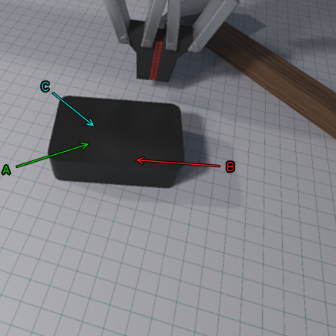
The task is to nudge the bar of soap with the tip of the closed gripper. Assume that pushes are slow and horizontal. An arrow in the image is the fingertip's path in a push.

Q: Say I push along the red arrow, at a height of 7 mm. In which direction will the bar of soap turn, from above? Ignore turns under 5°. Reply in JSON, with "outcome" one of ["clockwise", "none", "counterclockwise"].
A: {"outcome": "clockwise"}
